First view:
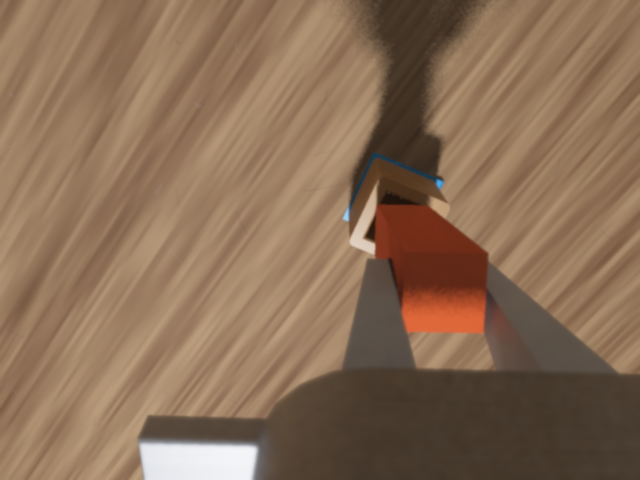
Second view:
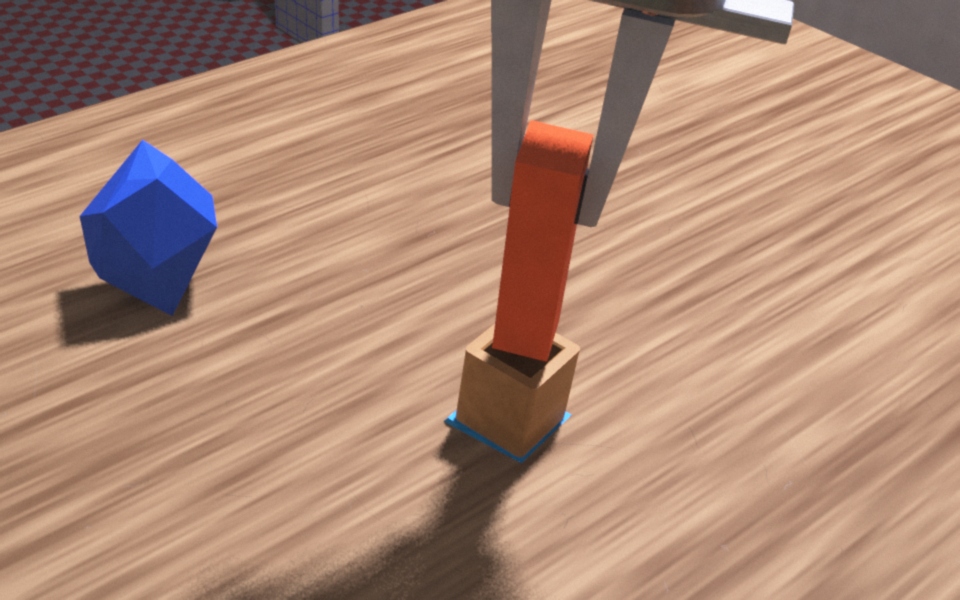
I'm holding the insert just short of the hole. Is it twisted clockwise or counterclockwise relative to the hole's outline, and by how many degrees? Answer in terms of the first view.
Counterclockwise, 22 degrees.
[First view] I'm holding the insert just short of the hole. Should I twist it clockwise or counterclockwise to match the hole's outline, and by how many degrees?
Clockwise, 22 degrees.
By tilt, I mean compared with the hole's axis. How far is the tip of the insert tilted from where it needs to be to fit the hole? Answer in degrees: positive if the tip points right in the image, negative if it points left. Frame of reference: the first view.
-4°
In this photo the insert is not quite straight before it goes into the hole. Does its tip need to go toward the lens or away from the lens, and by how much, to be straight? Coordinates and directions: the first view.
Toward the lens, 9°
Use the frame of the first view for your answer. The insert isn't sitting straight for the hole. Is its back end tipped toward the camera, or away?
Toward
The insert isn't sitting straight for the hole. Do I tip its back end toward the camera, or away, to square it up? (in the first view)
Away
